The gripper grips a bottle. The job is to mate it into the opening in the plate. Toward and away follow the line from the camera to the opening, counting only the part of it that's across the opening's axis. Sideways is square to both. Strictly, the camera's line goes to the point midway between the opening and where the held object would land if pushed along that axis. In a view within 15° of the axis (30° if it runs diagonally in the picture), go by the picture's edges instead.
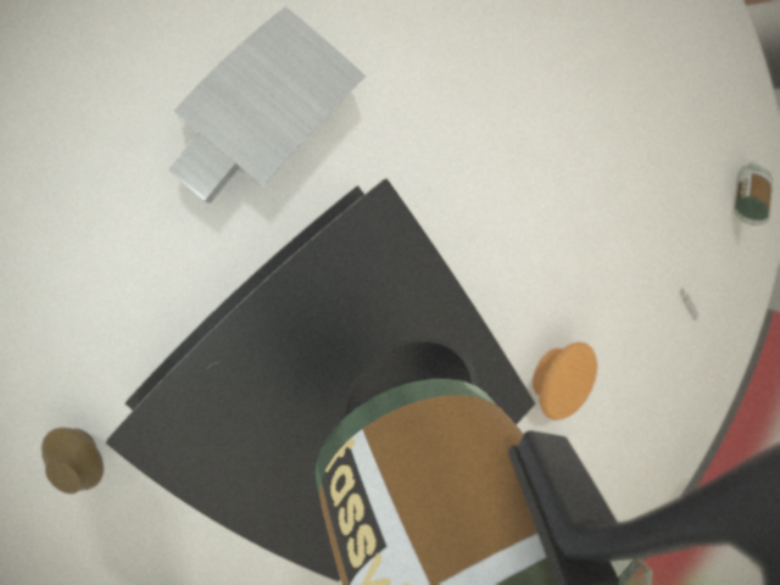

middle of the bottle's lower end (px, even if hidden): (410, 454)
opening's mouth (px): (414, 409)
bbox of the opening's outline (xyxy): [346, 343, 473, 467]
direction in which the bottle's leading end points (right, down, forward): [-0.30, -0.33, 0.89]
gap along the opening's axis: 27.9 mm
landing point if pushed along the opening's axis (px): (365, 397)
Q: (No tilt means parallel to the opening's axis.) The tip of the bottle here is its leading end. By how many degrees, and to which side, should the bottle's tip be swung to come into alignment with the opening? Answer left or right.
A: 8 degrees, left
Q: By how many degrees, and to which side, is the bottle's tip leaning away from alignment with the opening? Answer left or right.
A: 8 degrees, right
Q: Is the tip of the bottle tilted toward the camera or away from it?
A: toward
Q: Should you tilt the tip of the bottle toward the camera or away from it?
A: away
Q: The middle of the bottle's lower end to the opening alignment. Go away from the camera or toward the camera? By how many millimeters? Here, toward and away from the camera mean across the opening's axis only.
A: away, 14.4 mm
